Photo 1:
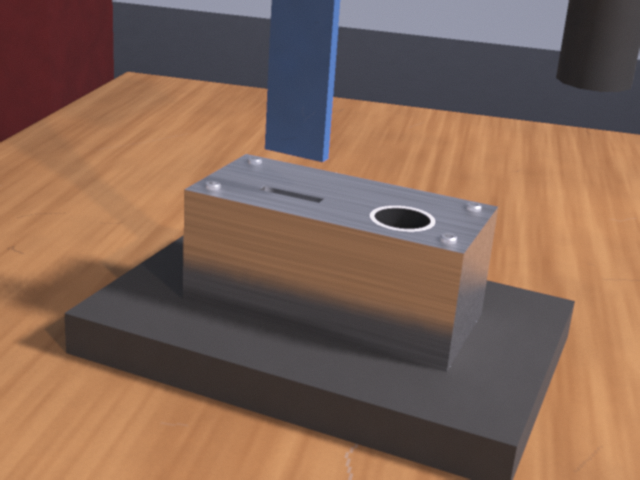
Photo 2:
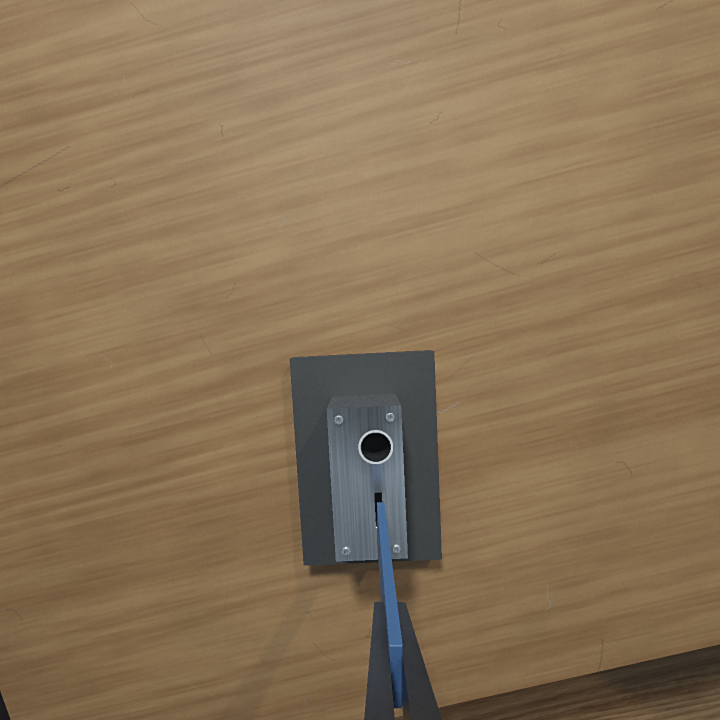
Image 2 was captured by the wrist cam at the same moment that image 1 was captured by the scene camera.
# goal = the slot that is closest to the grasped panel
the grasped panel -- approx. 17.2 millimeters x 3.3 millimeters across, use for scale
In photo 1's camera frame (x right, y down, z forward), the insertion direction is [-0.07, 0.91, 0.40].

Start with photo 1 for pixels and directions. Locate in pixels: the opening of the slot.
(291, 193)
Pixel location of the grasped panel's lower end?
(296, 154)
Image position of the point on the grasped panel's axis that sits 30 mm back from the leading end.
(303, 40)
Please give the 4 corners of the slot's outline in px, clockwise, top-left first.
(258, 189), (264, 185), (323, 198), (318, 202)
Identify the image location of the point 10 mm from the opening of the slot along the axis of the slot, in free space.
(293, 158)
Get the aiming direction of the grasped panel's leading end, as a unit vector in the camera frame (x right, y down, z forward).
[-0.07, 0.91, 0.40]
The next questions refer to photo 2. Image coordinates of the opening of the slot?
(378, 510)
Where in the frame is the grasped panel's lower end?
(380, 520)
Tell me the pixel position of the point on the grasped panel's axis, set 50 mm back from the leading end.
(387, 598)
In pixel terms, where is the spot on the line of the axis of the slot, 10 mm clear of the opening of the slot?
(379, 520)
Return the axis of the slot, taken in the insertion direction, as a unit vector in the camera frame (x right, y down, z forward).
[0.01, -0.08, 1.00]
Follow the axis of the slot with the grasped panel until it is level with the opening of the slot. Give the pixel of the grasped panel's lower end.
(379, 508)
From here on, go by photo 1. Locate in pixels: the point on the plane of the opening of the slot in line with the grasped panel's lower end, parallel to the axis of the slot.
(293, 194)
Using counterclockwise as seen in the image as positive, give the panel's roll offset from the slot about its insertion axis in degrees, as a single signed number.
-3
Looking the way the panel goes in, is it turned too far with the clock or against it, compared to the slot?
With it
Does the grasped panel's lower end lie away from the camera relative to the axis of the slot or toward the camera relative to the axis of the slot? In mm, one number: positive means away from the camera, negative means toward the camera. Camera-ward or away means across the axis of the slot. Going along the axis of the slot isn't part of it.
-1
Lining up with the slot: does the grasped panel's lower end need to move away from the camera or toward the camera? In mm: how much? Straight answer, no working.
Away, 1 mm
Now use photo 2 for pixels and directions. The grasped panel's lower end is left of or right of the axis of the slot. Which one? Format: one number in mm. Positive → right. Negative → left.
0
